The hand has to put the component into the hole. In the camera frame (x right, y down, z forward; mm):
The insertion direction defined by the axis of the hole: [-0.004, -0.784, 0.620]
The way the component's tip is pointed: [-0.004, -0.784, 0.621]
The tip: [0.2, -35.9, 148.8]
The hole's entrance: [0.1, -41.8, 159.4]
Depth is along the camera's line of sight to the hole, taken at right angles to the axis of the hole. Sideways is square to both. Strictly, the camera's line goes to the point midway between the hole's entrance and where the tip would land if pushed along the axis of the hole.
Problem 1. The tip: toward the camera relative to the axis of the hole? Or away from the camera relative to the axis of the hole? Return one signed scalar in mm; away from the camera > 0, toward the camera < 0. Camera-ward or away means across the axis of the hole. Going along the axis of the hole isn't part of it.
-5
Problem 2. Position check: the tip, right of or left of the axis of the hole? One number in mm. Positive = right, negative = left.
0
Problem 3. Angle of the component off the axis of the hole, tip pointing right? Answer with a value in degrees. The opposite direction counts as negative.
0
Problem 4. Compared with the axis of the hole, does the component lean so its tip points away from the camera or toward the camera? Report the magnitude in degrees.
0 deg
